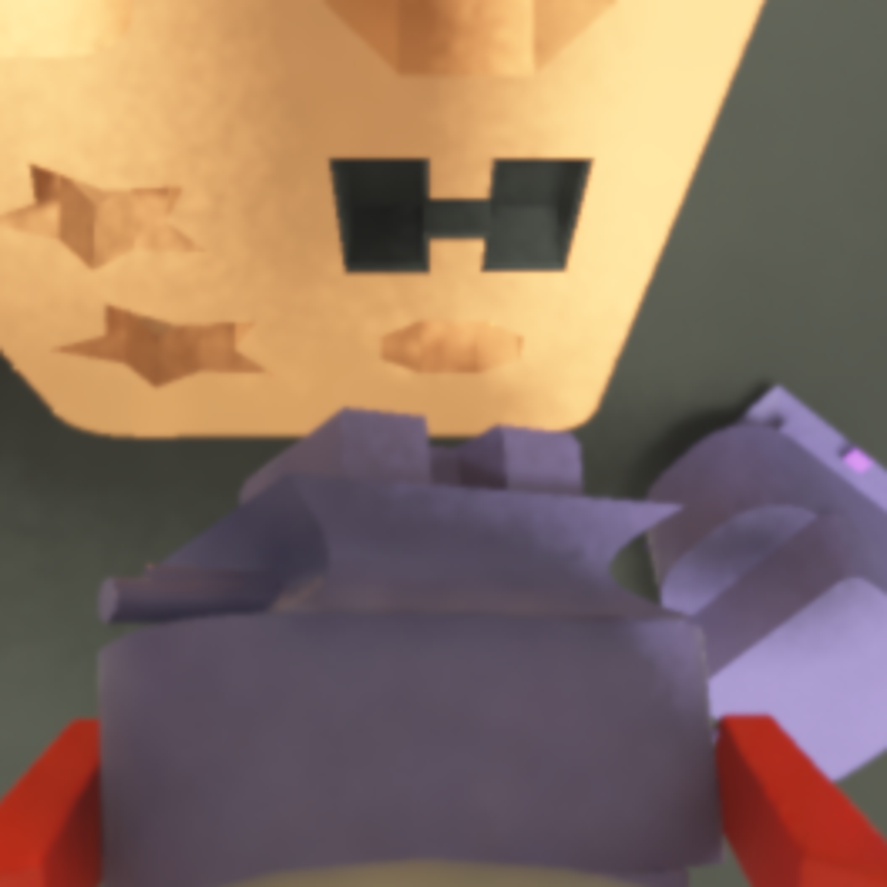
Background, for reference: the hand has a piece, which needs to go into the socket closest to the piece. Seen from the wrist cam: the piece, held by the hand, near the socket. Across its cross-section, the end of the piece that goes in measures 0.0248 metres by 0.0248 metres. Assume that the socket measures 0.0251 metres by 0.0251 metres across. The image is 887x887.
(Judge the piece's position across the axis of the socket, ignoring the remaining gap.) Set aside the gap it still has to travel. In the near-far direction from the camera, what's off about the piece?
It's too near the camera.

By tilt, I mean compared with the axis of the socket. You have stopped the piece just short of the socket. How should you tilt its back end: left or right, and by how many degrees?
Left, 3.2°

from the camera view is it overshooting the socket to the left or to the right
to the left

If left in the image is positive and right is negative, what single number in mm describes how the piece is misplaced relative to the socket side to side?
+6.0 mm
